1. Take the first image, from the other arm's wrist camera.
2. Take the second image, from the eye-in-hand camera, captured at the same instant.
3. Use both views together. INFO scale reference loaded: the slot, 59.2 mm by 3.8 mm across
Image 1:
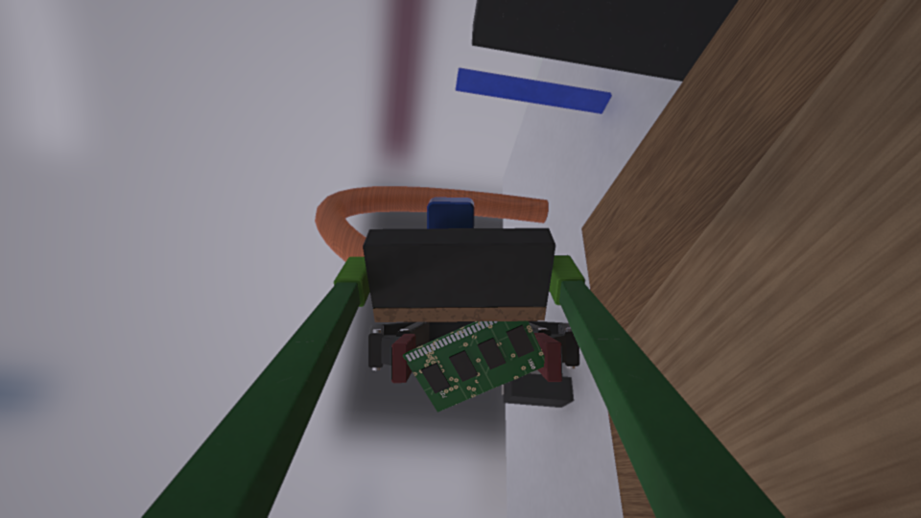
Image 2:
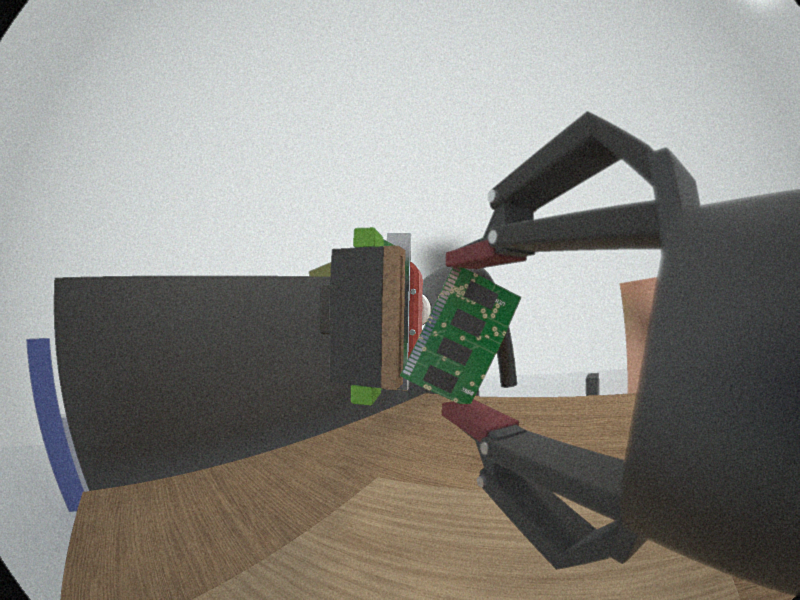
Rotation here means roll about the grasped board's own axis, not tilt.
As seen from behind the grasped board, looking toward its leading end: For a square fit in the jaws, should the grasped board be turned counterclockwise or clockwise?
Counterclockwise

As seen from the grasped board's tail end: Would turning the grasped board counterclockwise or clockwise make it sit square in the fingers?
Counterclockwise

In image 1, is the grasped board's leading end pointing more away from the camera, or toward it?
Toward
